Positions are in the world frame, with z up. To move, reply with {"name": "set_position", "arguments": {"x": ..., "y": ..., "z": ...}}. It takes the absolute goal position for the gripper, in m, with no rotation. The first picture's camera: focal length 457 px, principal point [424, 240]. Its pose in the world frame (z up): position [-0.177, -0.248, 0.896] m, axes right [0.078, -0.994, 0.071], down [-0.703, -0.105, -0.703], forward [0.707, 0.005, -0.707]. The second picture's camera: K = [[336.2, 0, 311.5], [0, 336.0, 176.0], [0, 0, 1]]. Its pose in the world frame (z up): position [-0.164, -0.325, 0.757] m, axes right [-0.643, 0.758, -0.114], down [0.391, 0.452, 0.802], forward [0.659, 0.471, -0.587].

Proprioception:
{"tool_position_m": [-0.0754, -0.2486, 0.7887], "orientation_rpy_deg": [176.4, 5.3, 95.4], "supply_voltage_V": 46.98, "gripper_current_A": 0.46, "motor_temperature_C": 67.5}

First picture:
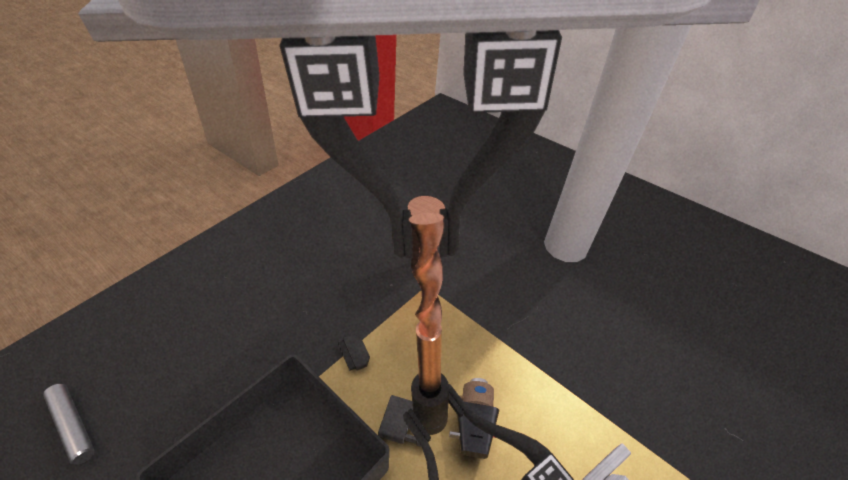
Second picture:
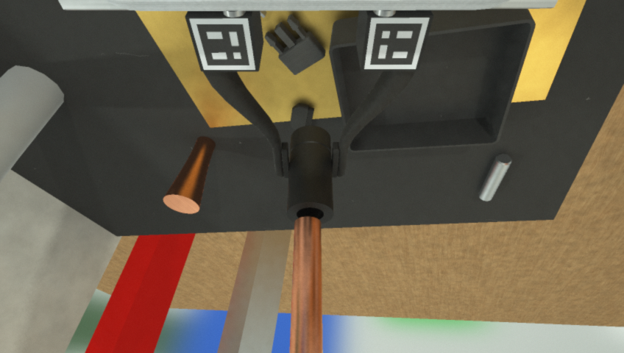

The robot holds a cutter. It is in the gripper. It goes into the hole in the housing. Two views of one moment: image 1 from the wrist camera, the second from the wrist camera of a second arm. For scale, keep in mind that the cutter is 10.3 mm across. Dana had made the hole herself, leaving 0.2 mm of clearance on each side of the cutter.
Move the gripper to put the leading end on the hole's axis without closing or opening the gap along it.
{"name": "set_position", "arguments": {"x": -0.0770, "y": -0.2488, "z": 0.7886}}
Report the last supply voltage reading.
46.98 V
